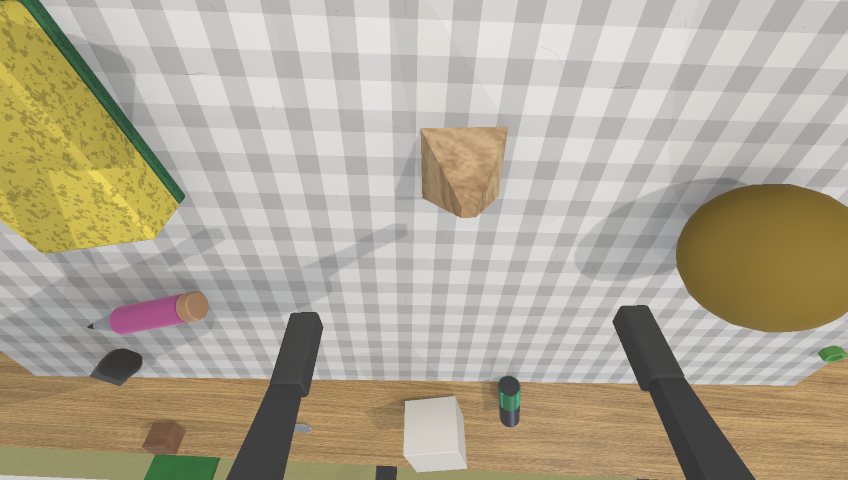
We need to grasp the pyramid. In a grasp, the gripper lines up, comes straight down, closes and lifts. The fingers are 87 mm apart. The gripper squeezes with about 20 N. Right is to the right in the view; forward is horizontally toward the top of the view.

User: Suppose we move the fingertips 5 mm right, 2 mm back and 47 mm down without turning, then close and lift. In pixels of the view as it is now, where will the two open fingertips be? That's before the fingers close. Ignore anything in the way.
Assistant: (357, 221) and (582, 215)

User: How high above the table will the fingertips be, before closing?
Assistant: 40 mm

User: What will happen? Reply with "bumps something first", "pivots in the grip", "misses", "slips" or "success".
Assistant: misses

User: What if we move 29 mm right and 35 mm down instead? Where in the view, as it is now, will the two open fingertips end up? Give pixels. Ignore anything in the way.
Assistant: (418, 239) and (660, 233)

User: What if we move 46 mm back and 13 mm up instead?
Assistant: (338, 424) and (582, 420)
